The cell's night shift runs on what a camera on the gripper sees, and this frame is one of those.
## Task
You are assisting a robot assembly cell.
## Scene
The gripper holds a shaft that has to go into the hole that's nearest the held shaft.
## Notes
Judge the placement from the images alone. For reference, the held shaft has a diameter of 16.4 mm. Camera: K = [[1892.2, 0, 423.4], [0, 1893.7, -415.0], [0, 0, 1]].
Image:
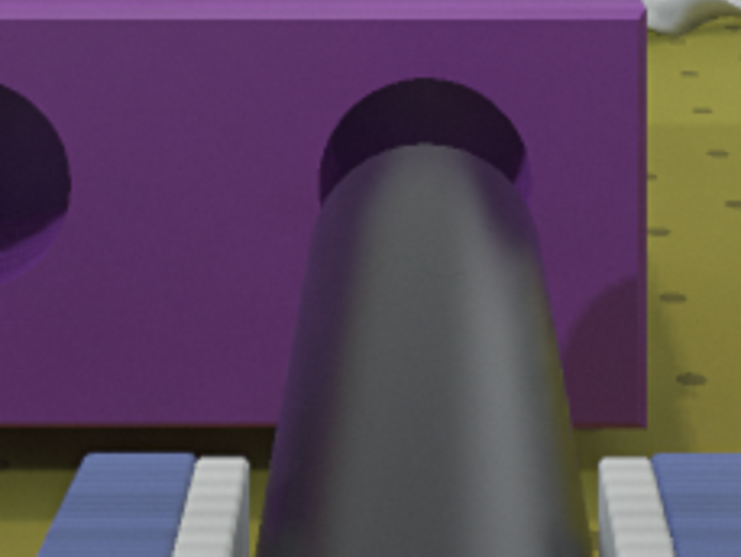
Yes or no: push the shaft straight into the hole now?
Yes. It's lined up and straight, so slide it straight in.
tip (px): x=425, y=261
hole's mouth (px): x=425, y=184
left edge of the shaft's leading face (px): x=308, y=261
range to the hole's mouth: 15.6 cm
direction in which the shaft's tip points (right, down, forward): [0.00, 0.00, 1.00]
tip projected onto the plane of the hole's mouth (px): x=425, y=186
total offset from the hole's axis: 0.0 cm
